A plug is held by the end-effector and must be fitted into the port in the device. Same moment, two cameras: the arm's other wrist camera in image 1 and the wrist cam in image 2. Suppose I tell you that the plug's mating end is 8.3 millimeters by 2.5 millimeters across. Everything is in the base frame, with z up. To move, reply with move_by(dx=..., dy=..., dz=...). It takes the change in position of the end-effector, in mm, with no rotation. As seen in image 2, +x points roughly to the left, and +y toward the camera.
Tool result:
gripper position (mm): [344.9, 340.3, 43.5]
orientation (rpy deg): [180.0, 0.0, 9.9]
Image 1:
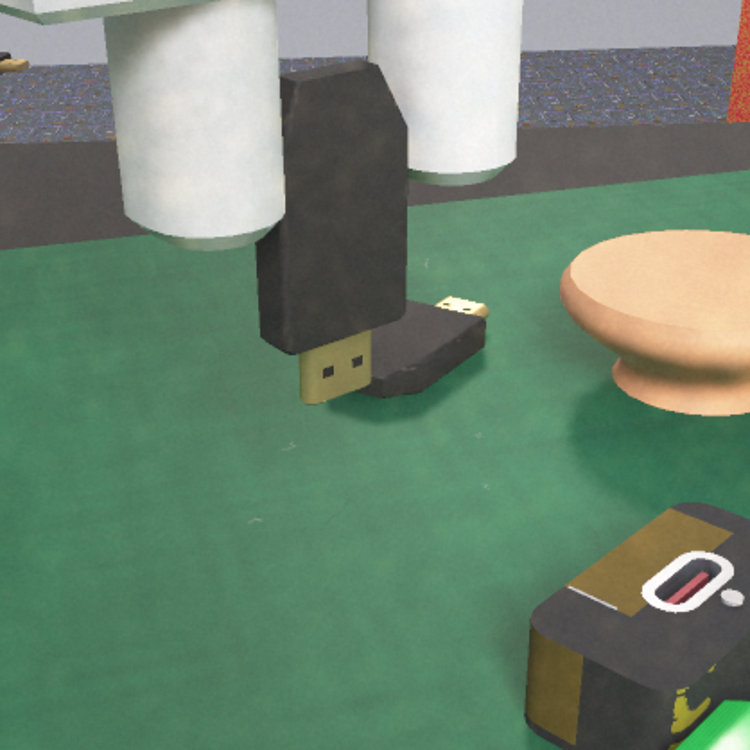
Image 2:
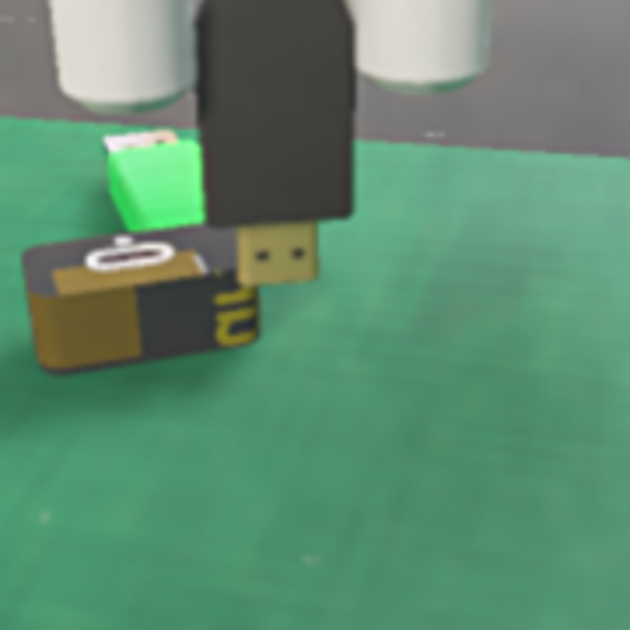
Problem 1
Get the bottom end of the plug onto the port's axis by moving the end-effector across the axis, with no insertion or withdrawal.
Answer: move_by(dx=20.9, dy=-30.6, dz=0.0)
